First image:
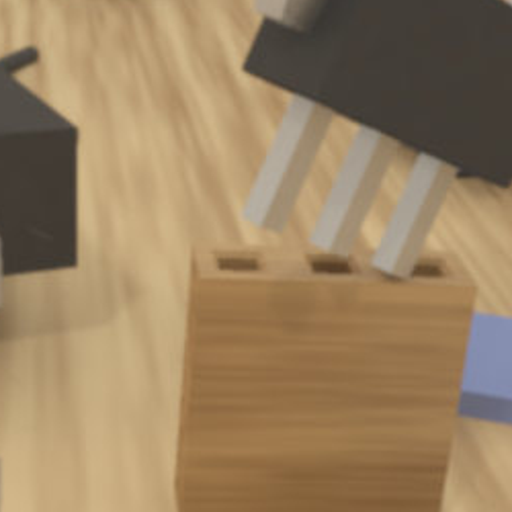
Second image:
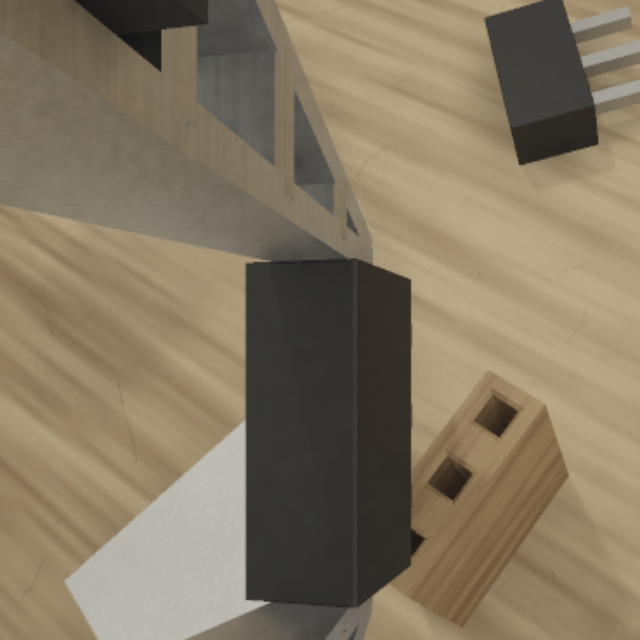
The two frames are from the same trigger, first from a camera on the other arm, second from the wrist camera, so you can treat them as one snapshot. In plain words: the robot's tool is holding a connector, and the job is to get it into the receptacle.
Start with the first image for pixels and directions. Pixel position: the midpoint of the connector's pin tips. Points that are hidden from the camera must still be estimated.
(328,249)
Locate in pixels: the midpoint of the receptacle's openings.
(332,263)
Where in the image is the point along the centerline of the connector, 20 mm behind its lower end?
(397,94)
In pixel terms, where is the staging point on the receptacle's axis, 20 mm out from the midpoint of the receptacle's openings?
(350,113)
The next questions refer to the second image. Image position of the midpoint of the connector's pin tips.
(401,415)
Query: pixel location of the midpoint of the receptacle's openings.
(448,476)
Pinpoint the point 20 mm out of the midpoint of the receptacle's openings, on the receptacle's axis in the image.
(412,430)
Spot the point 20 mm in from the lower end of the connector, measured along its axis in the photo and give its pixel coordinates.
(350,423)
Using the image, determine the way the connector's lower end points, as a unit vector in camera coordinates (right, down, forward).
[0.23, 0.00, 0.97]
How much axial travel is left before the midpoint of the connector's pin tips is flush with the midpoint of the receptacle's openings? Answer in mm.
5.9 mm
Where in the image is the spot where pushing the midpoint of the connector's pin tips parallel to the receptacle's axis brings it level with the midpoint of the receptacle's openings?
(412,429)
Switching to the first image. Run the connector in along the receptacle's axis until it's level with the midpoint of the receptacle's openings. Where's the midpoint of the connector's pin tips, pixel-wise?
(322,294)
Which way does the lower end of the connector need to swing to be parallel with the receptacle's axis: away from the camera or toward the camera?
away
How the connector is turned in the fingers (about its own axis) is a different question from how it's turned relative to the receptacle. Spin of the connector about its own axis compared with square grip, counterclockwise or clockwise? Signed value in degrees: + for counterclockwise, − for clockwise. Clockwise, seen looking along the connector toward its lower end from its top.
0
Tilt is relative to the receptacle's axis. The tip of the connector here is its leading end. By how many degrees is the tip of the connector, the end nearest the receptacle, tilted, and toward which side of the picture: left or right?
17° to the left
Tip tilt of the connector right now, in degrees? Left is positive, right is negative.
+17°
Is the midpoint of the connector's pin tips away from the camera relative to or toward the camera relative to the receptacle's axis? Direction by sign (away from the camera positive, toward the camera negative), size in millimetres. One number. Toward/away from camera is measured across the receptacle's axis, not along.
-10.1
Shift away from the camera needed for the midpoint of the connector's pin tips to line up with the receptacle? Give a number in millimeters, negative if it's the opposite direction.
+10.1
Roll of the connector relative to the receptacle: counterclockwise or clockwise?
counterclockwise
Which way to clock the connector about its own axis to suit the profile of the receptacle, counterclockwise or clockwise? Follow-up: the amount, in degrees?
32° clockwise
